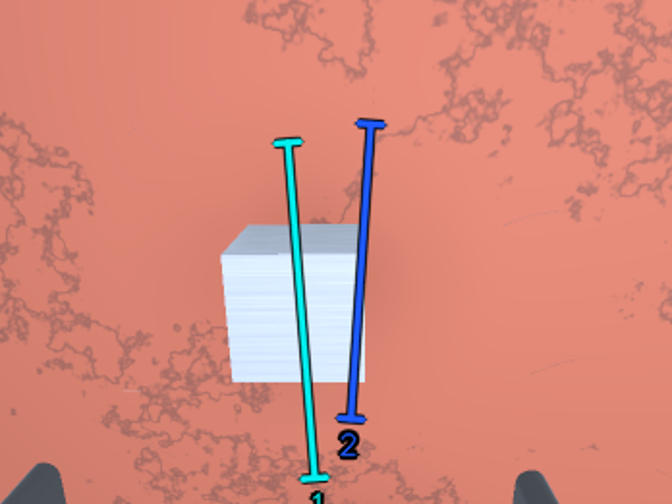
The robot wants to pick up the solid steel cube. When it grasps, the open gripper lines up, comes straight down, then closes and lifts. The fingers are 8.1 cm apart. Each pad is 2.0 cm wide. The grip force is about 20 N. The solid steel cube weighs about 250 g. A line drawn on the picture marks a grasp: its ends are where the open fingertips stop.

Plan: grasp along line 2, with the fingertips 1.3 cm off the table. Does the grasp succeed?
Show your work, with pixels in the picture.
Open fingertips: (351, 418) and (370, 124)
Way in: clear.
The fingers overlap it by 1.8 cm from their tips.
Width at the pads: 3.1 cm
Once gripped, the pads press on it head-on.
Weight: about 250 g
Center of mass: (301, 297), 1.3 cm horizontally from the middle of where it's gripped
The pads can hold that.
Answer: Yes
